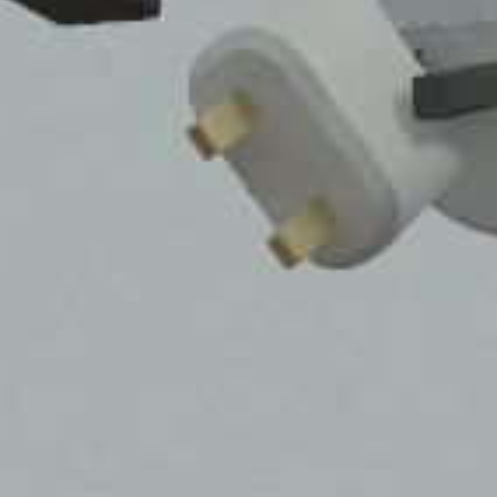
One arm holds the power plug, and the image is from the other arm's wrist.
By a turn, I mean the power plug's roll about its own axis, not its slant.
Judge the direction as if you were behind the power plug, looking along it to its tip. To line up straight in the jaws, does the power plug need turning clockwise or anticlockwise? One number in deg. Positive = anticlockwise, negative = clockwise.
27
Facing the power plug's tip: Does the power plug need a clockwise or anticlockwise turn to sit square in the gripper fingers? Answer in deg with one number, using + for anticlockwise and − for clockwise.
-27
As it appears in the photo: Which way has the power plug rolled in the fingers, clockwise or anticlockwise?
Anticlockwise
